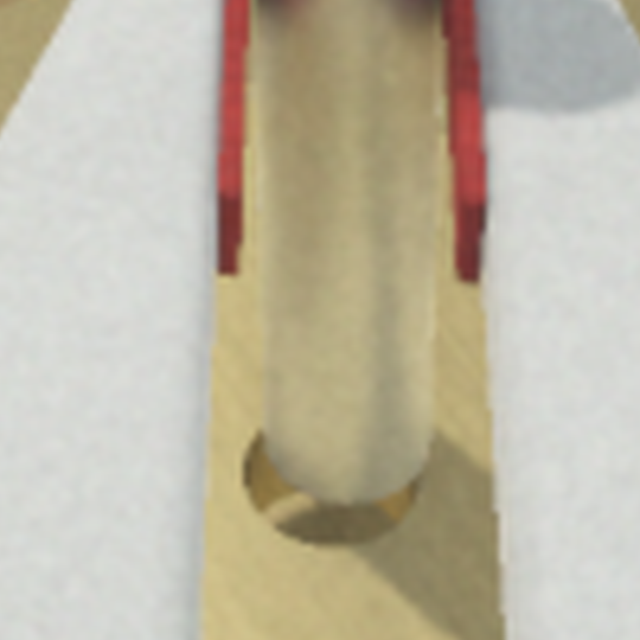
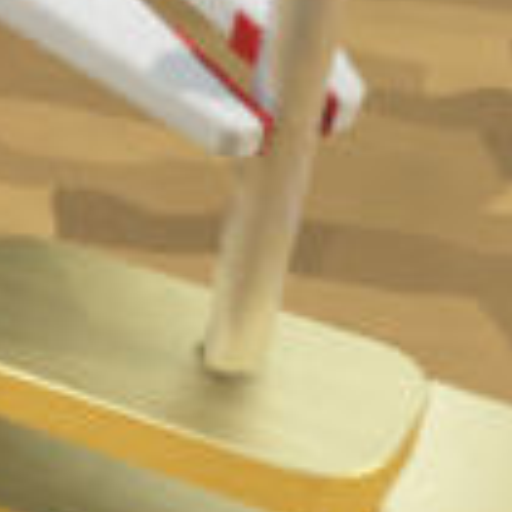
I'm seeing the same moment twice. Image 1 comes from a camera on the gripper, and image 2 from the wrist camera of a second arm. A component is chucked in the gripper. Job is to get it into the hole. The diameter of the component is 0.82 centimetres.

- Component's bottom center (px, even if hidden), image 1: (347,443)
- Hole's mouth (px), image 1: (331,472)
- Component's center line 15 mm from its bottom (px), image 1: (347,243)
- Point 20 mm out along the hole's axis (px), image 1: (348,204)
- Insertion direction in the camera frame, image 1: [-0.02, 0.76, 0.65]
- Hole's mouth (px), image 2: (230,353)
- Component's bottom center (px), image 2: (232,359)
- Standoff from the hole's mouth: 0.3 mm
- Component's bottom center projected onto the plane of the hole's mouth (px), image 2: (232,361)
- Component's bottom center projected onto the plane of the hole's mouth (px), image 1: (347,447)
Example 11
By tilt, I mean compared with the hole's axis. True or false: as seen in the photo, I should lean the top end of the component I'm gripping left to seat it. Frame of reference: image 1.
False
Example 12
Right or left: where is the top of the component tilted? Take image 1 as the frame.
left
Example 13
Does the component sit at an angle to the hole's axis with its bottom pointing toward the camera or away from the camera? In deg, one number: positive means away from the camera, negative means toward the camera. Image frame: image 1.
-0.5
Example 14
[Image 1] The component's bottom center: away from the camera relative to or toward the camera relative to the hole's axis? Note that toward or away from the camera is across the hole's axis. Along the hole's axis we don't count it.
Away
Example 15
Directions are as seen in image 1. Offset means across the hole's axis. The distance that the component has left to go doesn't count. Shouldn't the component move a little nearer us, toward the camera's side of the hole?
Yes
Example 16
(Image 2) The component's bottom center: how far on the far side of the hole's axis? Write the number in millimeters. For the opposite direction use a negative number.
-1.6
